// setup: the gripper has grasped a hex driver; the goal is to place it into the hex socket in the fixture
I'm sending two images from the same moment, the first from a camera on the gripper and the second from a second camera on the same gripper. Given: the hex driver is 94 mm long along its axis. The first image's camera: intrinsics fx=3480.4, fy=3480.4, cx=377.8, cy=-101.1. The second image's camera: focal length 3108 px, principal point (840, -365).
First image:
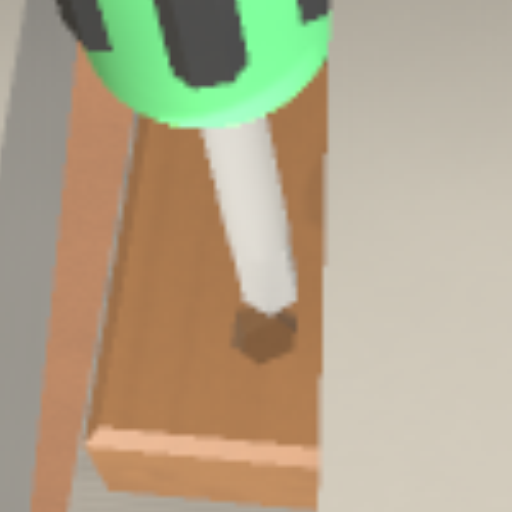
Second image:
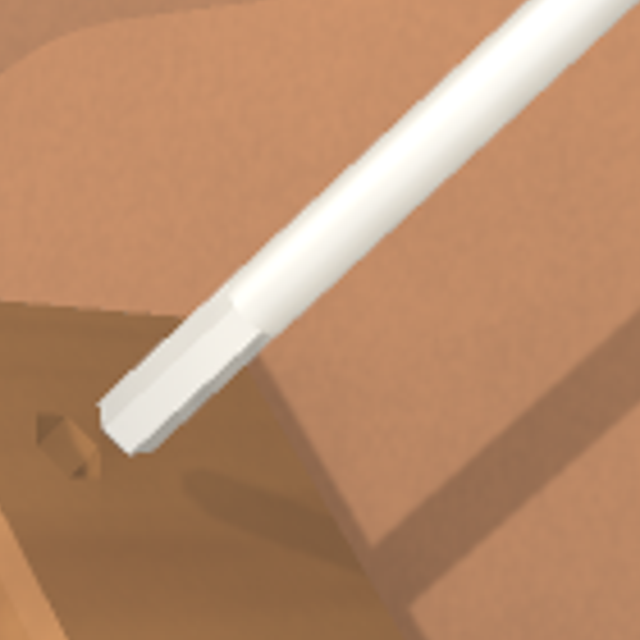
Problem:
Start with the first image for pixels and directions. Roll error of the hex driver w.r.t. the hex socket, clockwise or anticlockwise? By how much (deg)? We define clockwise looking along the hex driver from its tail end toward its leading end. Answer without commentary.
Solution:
7.2° anticlockwise
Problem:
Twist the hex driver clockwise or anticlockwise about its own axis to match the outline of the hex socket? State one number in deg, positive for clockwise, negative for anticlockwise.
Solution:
7.2
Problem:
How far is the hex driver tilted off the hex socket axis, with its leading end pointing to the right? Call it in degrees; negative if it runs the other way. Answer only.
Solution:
-2.4
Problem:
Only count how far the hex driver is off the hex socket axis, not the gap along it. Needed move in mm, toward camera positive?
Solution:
1.8 mm
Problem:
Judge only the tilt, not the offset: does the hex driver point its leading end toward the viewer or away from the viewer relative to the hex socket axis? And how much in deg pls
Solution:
1.5° away
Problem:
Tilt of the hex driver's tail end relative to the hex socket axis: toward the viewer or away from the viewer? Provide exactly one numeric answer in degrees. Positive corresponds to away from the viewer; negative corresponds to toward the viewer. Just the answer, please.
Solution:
-1.5
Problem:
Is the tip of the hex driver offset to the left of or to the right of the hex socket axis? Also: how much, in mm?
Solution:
1.3 mm right
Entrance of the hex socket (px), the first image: (264, 330)
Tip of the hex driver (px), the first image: (270, 288)
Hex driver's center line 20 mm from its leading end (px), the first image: (245, 173)
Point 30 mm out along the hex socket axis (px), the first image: (197, 151)
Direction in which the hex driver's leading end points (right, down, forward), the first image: [0.04, 0.43, 0.90]
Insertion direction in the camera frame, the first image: [0.09, 0.44, 0.89]
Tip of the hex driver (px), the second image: (122, 429)
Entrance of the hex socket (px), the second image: (68, 445)
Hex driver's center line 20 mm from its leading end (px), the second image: (393, 177)
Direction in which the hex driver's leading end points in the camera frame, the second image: [-0.71, 0.67, 0.21]
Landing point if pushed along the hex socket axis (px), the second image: (100, 451)
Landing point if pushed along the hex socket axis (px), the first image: (273, 297)
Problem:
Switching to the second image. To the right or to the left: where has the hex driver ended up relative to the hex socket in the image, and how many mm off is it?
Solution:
To the right, 1.4 mm
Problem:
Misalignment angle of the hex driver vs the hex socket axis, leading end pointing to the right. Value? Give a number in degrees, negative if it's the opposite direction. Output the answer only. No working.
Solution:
-2.3
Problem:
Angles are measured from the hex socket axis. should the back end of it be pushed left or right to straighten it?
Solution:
left
